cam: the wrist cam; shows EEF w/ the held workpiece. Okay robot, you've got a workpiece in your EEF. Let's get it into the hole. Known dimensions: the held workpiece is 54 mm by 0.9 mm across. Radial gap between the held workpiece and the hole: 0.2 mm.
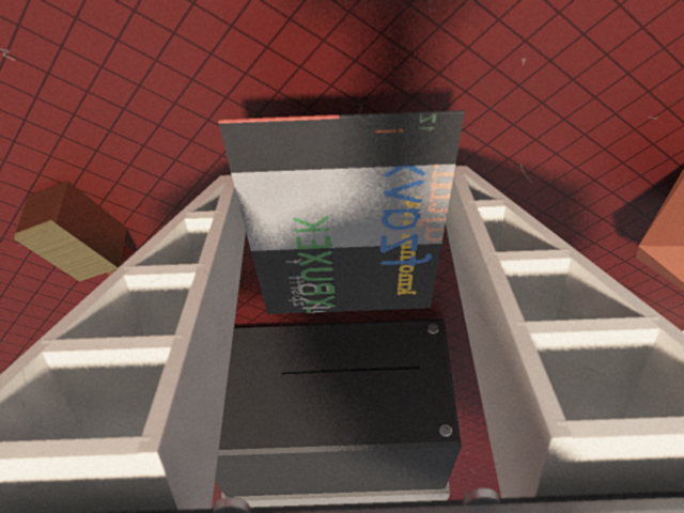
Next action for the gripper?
It's lined up and straight, so guide it straight in.
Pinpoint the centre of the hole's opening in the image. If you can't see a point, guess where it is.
(351, 370)
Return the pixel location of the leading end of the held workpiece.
(348, 310)
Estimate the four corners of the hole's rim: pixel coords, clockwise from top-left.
(284, 371), (417, 366), (418, 369), (284, 374)
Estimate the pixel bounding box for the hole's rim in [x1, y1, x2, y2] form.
[284, 366, 418, 374]
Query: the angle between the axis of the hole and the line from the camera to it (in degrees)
24 degrees
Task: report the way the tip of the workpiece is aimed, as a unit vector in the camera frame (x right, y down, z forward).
[0.03, 0.57, 0.82]
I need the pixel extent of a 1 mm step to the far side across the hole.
2.4
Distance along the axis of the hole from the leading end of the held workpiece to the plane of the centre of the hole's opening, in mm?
47.2 mm
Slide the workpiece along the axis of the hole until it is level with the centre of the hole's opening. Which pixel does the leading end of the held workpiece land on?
(351, 370)
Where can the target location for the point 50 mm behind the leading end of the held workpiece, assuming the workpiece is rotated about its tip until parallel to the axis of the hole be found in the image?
(345, 216)
